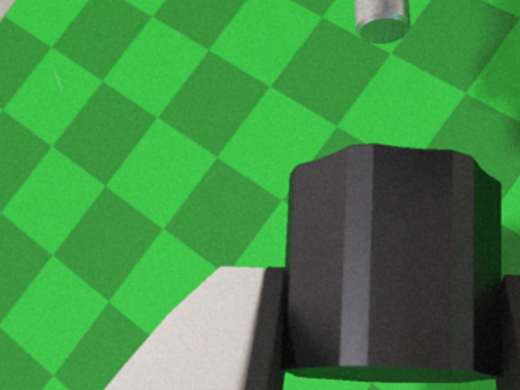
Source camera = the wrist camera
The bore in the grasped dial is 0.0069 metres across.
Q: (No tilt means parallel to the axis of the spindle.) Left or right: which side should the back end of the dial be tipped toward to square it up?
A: Right
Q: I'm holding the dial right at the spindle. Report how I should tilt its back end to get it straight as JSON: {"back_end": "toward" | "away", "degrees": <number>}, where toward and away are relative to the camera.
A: {"back_end": "away", "degrees": 2.6}
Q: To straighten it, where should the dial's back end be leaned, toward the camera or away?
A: It should be leaned away from the camera.
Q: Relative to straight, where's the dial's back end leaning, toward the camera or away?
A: It's leaning toward the camera.
